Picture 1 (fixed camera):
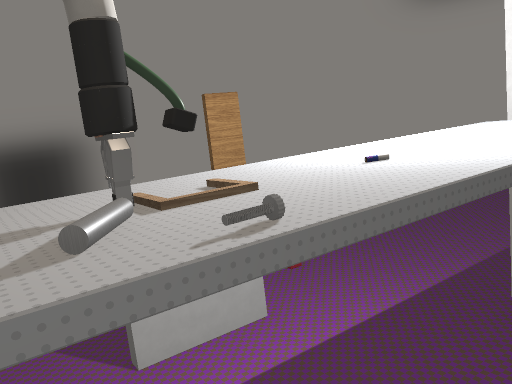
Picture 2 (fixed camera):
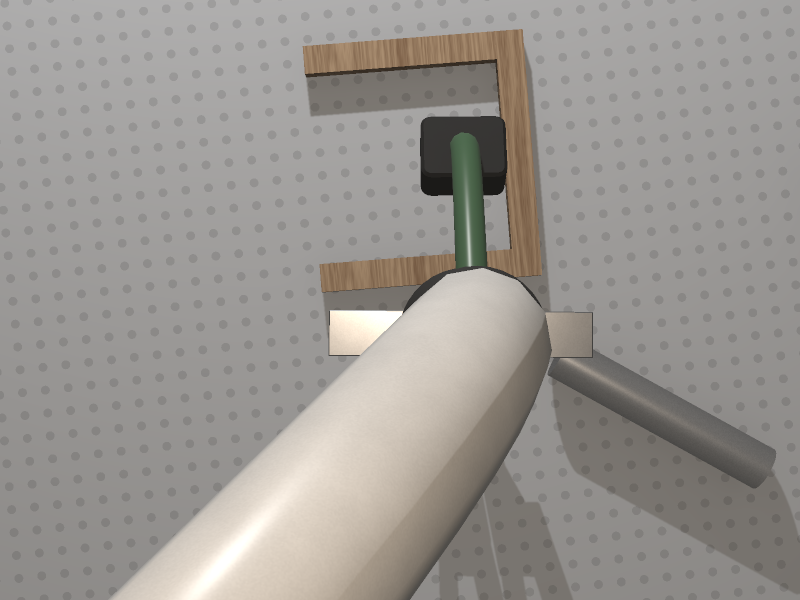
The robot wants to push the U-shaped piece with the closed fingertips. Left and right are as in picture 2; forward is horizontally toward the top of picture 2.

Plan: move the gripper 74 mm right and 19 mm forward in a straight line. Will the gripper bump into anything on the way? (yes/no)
no
